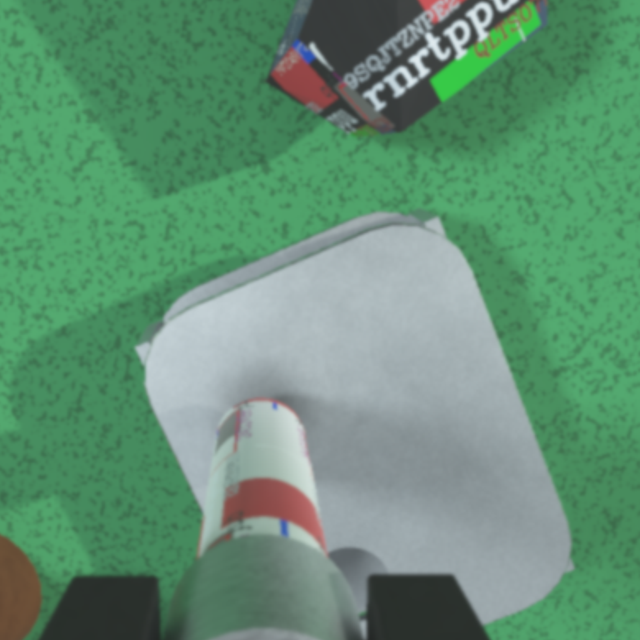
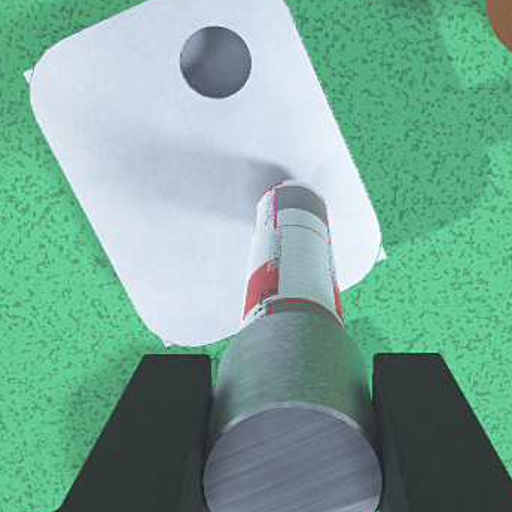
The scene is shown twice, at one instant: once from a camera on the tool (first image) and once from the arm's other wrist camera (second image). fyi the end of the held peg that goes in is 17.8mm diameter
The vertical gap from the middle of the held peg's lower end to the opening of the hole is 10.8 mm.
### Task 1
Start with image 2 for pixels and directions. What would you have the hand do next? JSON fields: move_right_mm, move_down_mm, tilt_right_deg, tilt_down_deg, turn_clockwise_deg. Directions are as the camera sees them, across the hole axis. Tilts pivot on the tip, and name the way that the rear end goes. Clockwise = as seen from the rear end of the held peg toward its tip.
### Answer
{"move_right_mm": -19.2, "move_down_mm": -36.5, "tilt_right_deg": 0, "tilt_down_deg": -3, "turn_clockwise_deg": 0}
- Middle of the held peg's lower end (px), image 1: (260, 442)
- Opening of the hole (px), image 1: (348, 585)
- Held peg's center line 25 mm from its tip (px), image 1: (261, 482)
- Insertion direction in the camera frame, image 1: [0.00, -0.24, 0.97]
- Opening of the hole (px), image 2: (215, 62)
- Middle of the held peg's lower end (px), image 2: (291, 214)
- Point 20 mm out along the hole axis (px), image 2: (206, 69)
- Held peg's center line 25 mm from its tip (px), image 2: (292, 251)
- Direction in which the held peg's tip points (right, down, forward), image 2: [0.01, -0.29, 0.96]
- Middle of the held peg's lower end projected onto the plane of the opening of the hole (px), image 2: (291, 203)
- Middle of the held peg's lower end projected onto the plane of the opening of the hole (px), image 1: (260, 425)
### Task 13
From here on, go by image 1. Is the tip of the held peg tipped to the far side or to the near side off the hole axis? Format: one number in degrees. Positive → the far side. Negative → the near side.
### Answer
+3
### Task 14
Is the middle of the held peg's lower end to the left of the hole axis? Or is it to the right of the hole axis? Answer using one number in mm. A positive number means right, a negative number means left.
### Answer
-14.5
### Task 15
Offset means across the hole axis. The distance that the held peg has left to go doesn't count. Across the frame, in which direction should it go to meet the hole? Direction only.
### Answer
right
